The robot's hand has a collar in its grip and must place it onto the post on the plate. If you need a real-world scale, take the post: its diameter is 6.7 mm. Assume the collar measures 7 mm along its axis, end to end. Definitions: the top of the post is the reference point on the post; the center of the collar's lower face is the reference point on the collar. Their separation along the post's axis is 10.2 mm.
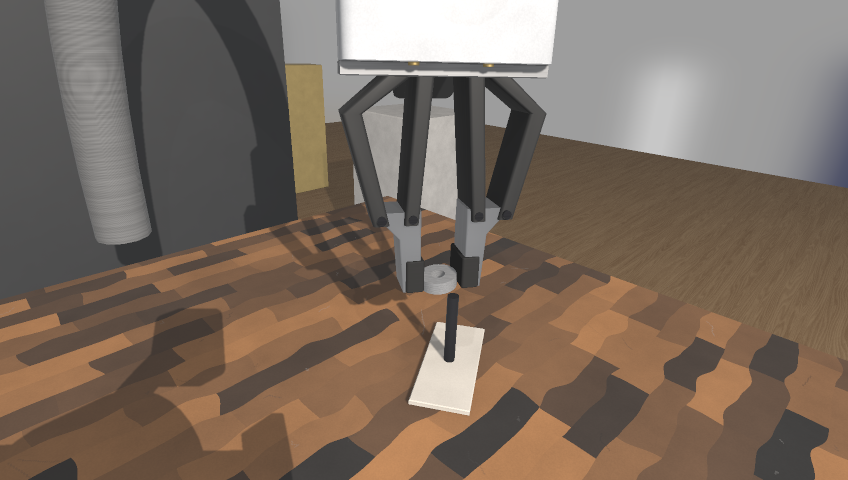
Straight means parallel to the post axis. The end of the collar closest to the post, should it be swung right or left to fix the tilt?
It should be swung left.
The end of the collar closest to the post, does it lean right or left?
It leans right.
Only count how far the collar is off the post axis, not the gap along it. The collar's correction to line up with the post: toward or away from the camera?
Away
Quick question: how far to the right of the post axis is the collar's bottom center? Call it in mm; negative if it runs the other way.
-8.6
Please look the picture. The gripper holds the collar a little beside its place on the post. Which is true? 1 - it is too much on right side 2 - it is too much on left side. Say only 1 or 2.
2
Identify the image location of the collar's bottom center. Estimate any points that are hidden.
(438, 284)
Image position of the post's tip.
(453, 295)
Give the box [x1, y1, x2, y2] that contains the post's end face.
[447, 292, 459, 298]
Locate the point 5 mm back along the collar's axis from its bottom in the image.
(437, 276)
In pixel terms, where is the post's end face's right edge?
(459, 296)
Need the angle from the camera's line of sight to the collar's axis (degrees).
57 degrees
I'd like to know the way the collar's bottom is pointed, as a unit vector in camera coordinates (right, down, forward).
[0.06, 0.89, 0.46]
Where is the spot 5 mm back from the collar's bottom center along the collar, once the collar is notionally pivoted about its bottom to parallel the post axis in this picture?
(438, 276)
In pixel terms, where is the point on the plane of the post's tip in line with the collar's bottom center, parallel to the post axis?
(437, 300)
